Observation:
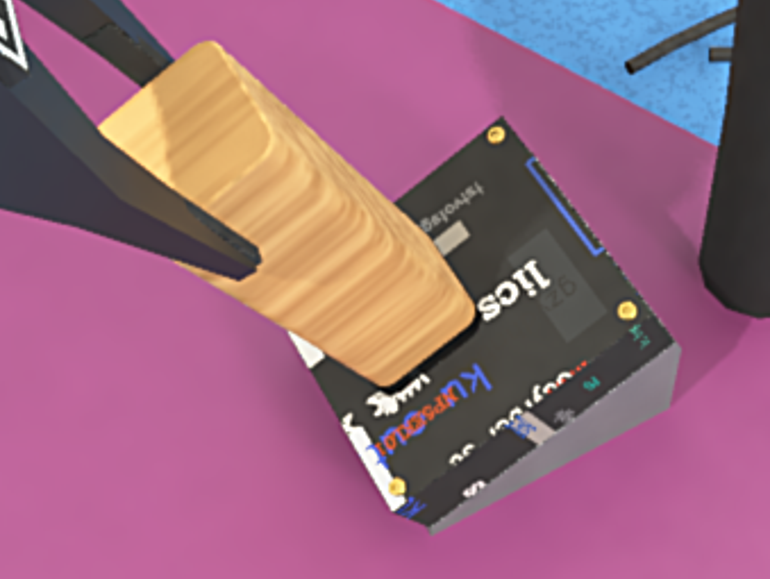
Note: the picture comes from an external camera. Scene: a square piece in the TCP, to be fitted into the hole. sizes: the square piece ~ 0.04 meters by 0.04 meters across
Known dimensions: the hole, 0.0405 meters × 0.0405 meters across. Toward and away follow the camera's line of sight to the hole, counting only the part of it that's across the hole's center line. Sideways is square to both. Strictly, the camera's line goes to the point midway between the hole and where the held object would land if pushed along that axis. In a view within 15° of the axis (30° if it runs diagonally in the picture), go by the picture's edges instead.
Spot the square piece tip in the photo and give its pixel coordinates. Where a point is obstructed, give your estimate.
(401, 308)

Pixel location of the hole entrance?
(405, 316)

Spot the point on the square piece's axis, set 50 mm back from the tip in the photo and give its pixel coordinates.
(323, 249)

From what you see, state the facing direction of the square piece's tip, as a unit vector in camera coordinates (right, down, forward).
[0.35, 0.27, 0.90]

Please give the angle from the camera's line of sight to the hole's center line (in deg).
32.5°

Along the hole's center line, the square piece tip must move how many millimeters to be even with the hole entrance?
5.6 mm

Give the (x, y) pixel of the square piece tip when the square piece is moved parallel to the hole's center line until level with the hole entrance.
(409, 313)

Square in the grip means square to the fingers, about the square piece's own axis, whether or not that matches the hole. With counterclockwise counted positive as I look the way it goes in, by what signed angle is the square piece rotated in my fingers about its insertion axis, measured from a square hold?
11.7°

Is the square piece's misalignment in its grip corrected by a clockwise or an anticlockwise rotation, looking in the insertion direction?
Clockwise

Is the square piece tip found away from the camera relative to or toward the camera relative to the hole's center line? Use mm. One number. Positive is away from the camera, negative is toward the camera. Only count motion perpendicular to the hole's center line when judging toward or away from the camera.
-0.7

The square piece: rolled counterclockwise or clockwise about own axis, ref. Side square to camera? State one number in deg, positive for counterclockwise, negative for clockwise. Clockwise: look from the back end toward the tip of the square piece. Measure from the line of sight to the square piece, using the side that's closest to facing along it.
-17.3
